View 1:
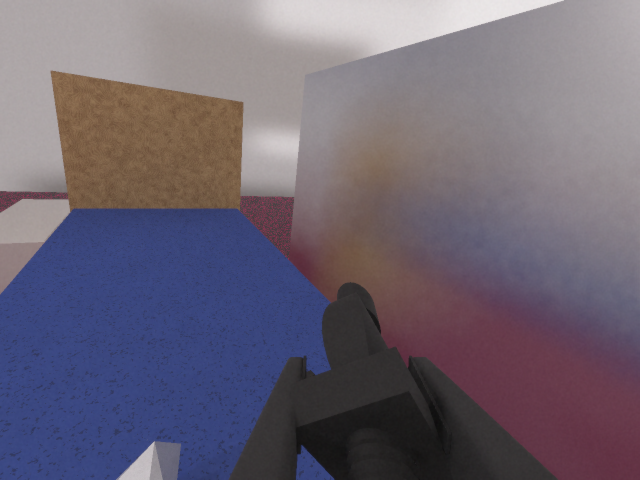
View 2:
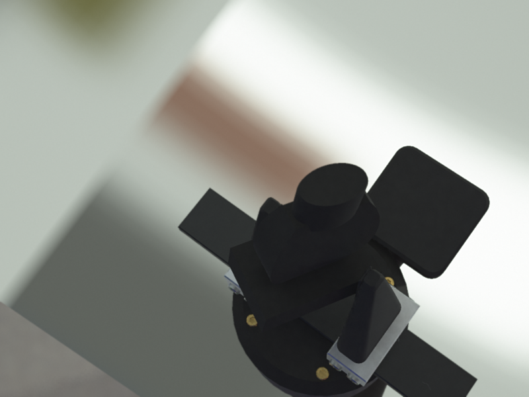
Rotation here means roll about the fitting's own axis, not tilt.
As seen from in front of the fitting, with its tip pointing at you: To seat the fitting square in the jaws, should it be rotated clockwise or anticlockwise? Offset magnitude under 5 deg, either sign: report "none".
anticlockwise
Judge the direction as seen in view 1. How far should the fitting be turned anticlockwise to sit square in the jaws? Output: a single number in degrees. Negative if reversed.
-27
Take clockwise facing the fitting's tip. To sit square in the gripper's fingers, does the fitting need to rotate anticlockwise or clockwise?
anticlockwise
